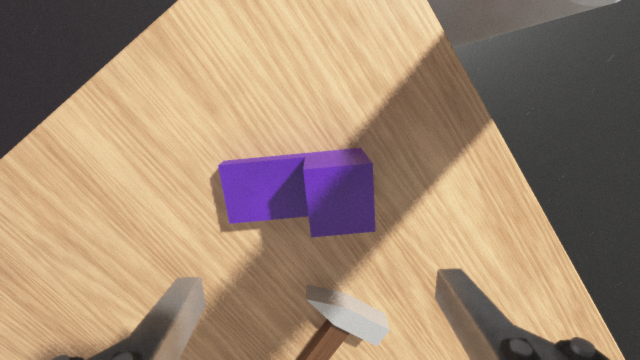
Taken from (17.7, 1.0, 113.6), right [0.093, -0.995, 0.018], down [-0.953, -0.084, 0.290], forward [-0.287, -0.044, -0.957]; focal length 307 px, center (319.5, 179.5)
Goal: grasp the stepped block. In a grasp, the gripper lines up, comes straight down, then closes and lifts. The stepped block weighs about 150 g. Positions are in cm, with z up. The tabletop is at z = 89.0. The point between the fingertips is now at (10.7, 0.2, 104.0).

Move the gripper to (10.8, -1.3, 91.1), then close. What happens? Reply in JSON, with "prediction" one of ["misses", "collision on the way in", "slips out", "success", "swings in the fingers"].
{"prediction": "success"}

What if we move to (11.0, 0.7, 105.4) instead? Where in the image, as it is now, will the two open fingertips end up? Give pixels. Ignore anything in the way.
(172, 310) and (437, 301)
